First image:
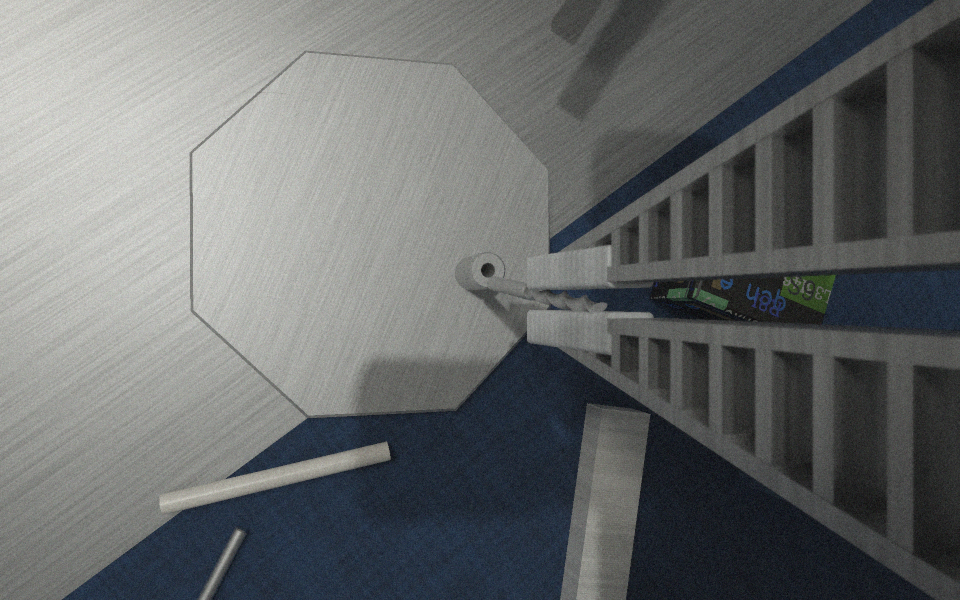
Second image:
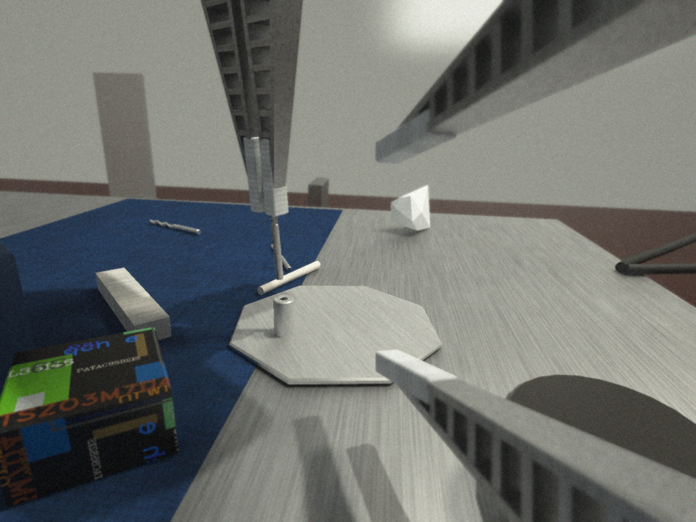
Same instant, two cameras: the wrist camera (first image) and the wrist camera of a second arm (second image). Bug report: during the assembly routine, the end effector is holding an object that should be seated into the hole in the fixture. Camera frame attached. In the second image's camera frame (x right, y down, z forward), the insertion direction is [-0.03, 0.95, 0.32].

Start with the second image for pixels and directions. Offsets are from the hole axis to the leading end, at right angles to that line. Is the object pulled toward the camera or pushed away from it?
pushed

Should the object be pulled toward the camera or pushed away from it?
pulled

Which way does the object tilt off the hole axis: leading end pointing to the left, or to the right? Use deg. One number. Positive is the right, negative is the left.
4

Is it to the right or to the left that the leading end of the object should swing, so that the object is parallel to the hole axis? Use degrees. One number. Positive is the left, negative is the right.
4

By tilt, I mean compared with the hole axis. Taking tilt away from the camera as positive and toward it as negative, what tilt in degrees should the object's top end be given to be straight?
-4°

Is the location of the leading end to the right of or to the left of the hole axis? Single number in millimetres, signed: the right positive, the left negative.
-1.4
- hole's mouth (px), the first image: (488, 270)
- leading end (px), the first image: (493, 283)
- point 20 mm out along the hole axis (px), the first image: (514, 265)
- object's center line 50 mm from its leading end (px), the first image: (587, 305)
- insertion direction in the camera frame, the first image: [-0.26, 0.01, 0.96]
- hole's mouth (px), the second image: (283, 298)
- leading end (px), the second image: (279, 279)
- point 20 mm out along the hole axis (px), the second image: (282, 254)
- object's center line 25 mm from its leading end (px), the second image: (274, 222)
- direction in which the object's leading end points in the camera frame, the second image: [0.06, 0.96, 0.26]
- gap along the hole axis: 7.6 mm
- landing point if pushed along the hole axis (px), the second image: (280, 295)
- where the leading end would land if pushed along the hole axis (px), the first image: (484, 284)

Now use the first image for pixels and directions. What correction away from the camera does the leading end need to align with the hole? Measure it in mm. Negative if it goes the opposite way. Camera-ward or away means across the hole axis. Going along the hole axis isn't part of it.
1.5

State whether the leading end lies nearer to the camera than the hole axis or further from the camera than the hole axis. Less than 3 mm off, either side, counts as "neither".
neither
